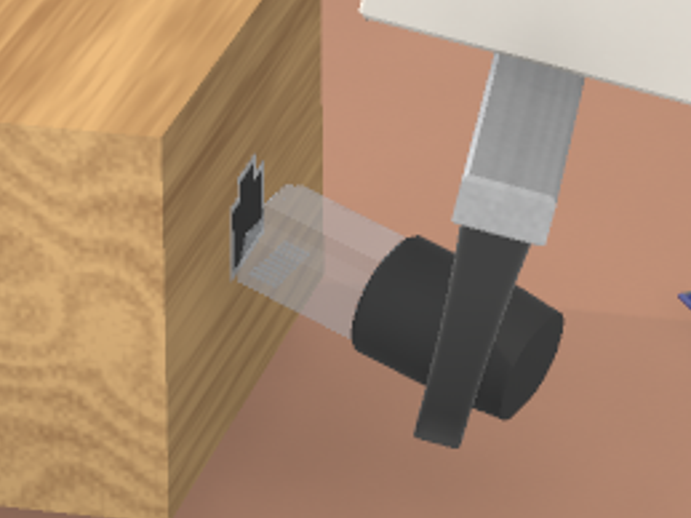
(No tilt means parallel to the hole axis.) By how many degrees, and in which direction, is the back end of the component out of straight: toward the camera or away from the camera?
6°, toward the camera
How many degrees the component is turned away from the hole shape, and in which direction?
10° counterclockwise
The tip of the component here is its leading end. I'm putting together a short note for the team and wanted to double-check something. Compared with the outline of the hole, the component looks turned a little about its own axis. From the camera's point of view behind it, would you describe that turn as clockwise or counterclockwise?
Counterclockwise
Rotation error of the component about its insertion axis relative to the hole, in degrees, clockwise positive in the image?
-10
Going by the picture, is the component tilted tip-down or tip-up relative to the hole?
tip-up
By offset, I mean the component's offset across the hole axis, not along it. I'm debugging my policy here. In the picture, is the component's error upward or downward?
Downward
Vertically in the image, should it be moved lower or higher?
Higher
